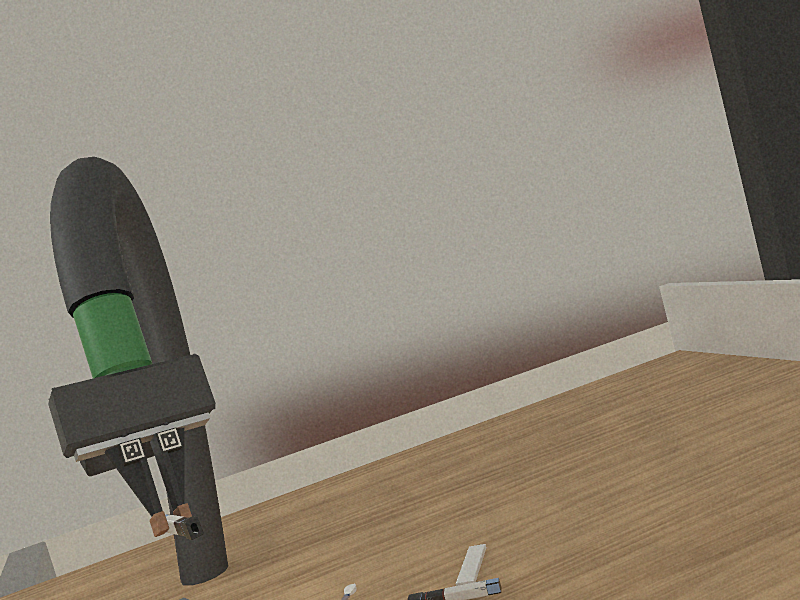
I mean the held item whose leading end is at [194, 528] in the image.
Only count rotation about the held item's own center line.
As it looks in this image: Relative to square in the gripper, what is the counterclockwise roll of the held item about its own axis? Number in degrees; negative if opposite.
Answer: 7
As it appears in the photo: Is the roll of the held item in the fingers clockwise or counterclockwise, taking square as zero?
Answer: counterclockwise
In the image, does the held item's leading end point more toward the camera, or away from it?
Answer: toward
